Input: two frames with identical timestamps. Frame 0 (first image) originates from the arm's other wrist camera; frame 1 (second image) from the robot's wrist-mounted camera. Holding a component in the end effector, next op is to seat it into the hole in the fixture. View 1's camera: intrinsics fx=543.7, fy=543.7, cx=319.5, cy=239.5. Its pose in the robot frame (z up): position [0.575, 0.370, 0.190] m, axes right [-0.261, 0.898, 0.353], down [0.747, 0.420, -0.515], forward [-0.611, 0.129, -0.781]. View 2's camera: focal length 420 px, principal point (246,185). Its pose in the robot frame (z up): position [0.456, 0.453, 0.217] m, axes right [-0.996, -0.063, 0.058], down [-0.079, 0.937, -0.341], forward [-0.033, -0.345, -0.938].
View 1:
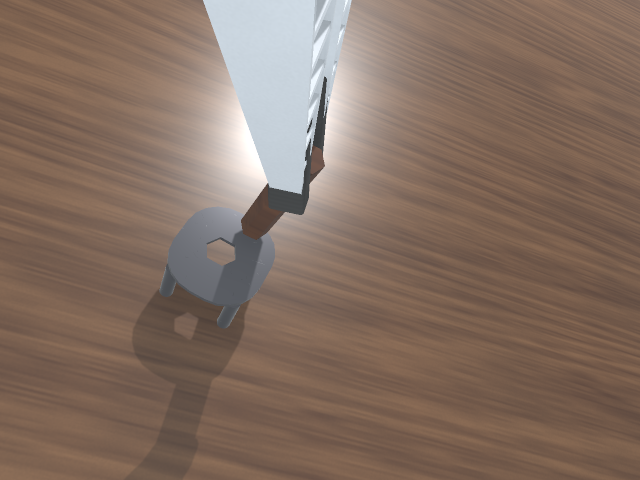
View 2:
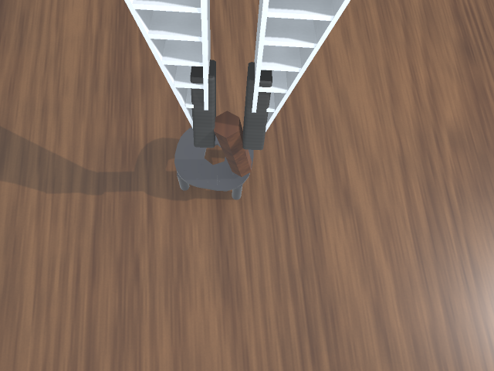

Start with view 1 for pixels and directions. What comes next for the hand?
Tilt the component's top 6 deg to the left and 9 deg further from the camera, pivoting on its tip. Roll it 8 deg clockwise, as seen from its top. Move the component 7.1 mm to the left and 14.0 mm nearer to the camera. Then guide it straight in.
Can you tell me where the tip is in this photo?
(254,226)
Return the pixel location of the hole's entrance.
(221,251)
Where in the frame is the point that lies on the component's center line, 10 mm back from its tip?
(262,216)
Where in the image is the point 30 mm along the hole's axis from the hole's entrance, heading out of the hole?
(241,204)
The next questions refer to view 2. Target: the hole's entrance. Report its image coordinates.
(215,154)
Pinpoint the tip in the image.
(241,166)
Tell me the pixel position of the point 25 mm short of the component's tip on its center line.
(235,149)
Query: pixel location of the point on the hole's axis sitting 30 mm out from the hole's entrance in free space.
(214,126)
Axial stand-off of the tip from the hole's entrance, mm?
3.1 mm
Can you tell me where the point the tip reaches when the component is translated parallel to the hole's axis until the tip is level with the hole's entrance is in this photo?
(241,168)
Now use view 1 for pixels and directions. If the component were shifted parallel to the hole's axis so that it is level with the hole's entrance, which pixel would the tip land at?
(251,230)
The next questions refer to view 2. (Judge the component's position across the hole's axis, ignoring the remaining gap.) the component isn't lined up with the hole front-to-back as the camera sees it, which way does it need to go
back, away from the camera
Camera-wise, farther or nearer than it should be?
Nearer
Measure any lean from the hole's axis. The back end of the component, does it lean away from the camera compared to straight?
No
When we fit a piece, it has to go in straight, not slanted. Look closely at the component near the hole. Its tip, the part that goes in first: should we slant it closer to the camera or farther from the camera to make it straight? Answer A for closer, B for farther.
A
